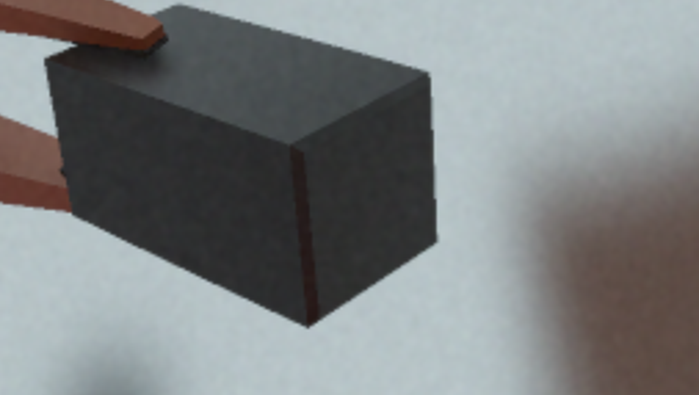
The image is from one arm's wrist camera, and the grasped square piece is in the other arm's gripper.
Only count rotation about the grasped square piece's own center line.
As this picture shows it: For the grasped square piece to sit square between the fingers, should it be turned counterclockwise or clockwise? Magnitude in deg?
11 degrees counterclockwise
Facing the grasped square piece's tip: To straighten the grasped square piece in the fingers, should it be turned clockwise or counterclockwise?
counterclockwise
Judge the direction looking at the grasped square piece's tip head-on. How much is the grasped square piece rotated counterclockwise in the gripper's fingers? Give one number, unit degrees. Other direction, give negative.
-11
